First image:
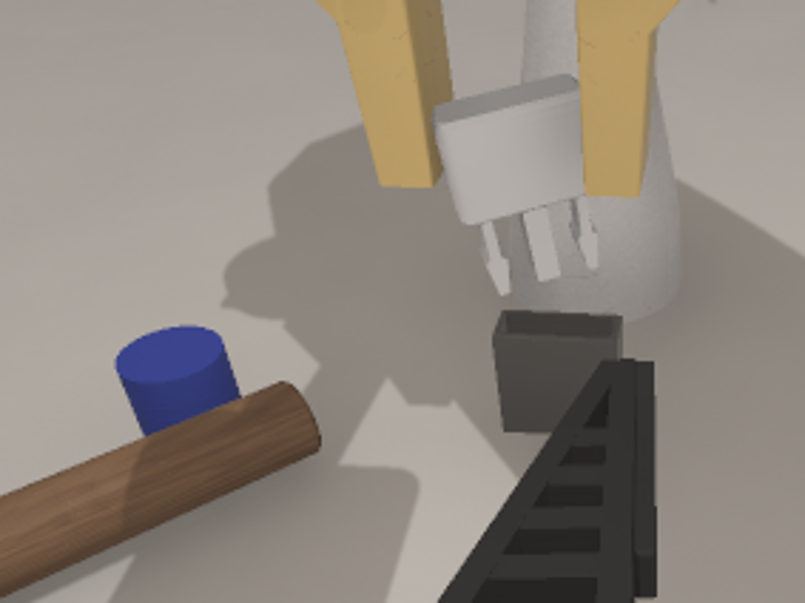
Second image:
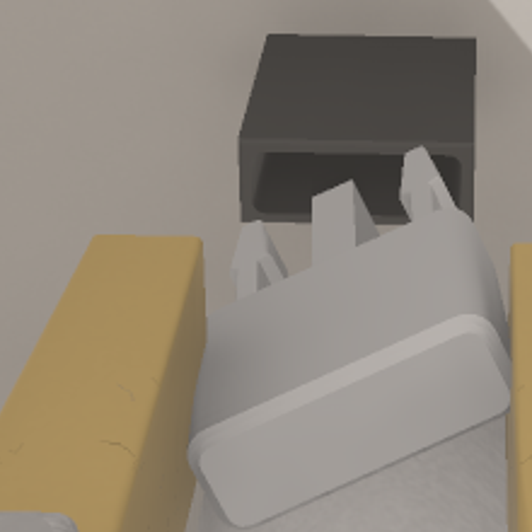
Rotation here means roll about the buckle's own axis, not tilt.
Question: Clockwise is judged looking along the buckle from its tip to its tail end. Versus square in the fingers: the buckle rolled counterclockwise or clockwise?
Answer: clockwise
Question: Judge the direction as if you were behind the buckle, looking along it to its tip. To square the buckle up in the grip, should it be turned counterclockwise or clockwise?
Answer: clockwise
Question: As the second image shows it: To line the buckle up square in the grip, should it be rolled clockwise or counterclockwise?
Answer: clockwise
